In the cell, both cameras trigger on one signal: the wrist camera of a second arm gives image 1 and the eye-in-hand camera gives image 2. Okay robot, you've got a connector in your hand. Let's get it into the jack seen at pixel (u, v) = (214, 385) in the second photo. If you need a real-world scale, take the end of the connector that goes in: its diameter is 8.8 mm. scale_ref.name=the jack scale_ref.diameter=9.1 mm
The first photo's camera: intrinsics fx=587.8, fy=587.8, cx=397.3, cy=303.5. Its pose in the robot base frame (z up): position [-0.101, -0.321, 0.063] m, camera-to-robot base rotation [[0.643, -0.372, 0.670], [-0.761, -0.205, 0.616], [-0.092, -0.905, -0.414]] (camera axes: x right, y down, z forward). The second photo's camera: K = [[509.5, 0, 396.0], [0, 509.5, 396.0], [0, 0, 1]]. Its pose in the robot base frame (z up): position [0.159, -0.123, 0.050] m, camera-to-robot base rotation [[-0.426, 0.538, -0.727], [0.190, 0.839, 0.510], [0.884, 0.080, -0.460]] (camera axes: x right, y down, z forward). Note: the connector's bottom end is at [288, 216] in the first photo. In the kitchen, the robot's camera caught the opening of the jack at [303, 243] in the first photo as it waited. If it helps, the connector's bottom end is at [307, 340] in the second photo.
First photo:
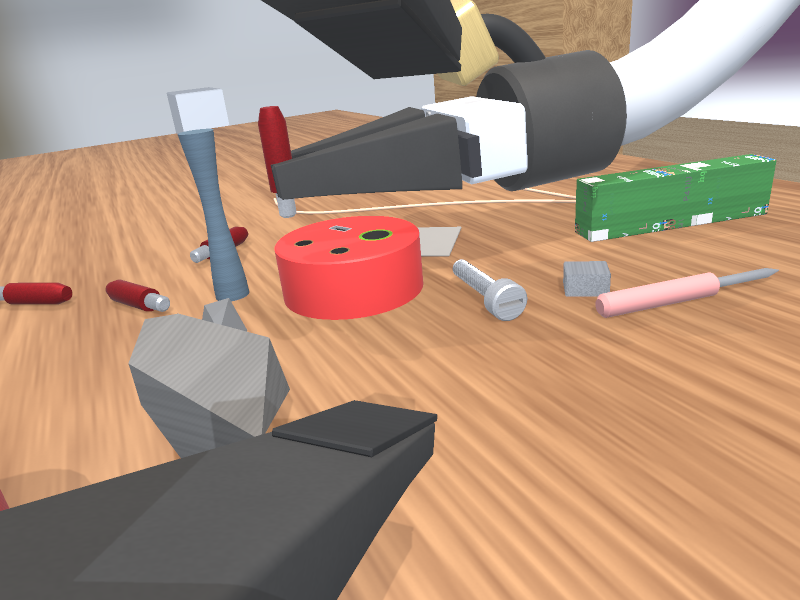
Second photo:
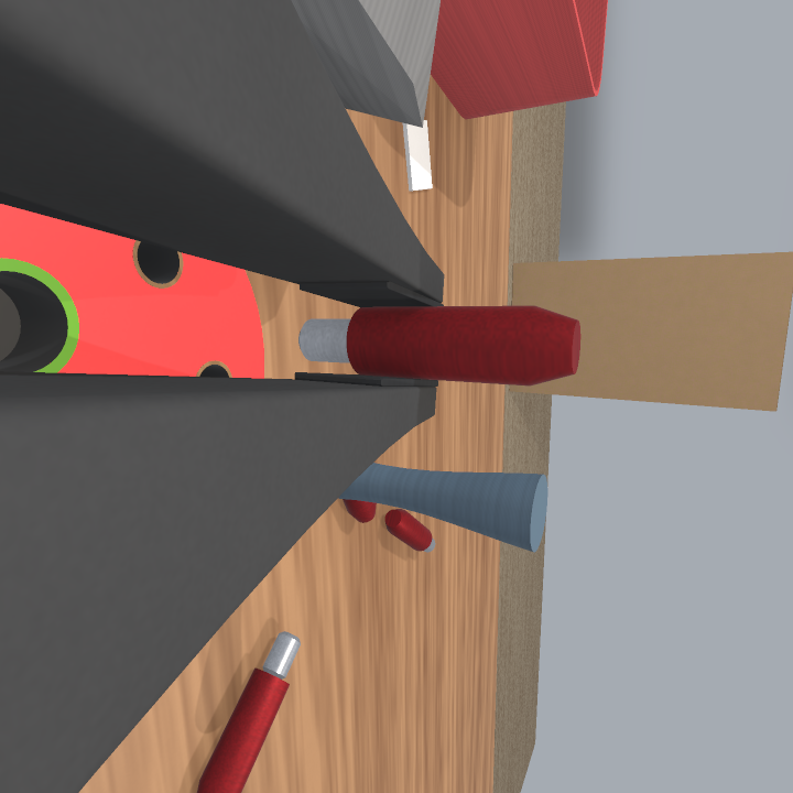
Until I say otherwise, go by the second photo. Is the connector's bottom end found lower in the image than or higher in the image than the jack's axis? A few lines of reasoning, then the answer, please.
Leading end at [307, 340], jack at [214, 385]
Gap along the axis ≈ 19.2 mm
Pushed straight in, it lands at [239, 337]
Its miss has a component of 49.4 px up in the image
Scale that way ≈ 4.51 px/mm
Offset = 49.4 / 4.51 = 11.0 mm
Answer: higher

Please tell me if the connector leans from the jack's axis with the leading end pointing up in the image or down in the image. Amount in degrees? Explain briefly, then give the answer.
Leading end at [307, 340]
50 mm back along its center line: [552, 346]
If it were straight, that would be at [551, 348]
The difference has a component of 2.1 px up in the image
At about 6.09 px/mm, that's 2.1 / 6.09 = 0.3 mm
Its back end leans asin(0.3 / 50) = 0° that way
Answer: 0°

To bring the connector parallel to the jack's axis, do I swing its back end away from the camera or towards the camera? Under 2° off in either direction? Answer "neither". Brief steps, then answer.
If it were straight, the connector would be seen about 52° from end-on
It's seen about 53° from end-on
Its back end leans 53 - 52 = 1° away from the camera, so its leading end points towards the camera
Answer: neither

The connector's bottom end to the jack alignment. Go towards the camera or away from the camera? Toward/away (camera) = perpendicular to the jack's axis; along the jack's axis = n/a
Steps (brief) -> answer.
The second photo: leading end at [307, 340], jack at [214, 385]
The first photo: leading end at [288, 216], jack at [303, 243]
Let g be the gap along the axis, d the offset away from the second photo's camera, and s the offset downward in the second photo
s ≈ -10.9 mm
In the second photo it looks 17.5 mm out along the axis: 0.68 g + 0.73 d + 0.05 s = 17.5
In the first photo it looks 14.8 mm out along the axis: 0.95 g - 0.03 d + 0.3 s = 14.8
Solving: g = 19.2 mm, d = 6.8 mm
Answer: towards
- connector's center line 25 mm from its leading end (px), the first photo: [279, 167]
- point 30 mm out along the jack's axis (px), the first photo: [294, 189]
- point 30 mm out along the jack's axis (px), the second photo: [328, 396]
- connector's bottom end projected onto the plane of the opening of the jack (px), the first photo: [294, 251]
